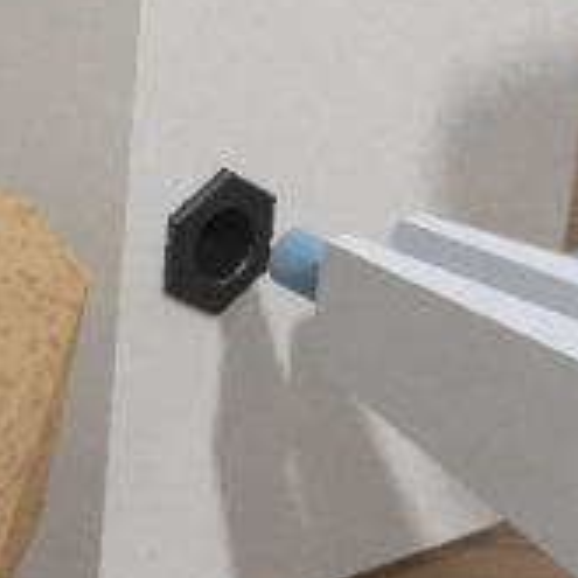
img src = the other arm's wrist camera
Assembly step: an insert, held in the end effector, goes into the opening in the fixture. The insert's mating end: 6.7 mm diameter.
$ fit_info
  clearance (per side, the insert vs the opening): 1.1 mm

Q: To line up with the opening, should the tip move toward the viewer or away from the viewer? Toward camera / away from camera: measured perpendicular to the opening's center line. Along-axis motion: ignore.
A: Away

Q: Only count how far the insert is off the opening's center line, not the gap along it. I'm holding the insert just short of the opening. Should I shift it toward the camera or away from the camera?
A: I should shift it away from the camera.

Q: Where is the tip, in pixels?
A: (290, 256)

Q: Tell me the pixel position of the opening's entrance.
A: (225, 246)

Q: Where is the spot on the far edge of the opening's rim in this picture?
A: (248, 257)

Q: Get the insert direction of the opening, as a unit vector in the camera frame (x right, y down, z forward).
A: [-0.72, -0.40, 0.56]

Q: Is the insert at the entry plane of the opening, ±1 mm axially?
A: No

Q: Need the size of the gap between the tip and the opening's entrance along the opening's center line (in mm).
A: 11.5 mm

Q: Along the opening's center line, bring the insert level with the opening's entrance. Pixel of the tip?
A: (220, 221)
